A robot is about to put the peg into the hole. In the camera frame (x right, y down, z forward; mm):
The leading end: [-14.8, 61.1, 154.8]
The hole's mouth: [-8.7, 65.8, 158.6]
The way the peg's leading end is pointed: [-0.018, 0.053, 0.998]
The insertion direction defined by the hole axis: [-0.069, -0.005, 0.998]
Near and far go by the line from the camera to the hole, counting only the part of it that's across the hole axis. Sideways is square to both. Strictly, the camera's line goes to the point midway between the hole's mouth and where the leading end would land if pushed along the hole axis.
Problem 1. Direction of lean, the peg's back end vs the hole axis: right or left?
Left
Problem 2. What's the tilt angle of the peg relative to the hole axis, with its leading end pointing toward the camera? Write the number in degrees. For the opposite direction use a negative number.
-3
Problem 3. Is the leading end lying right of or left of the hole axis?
Left
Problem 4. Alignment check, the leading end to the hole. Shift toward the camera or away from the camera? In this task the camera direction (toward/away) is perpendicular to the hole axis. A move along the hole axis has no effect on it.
Away
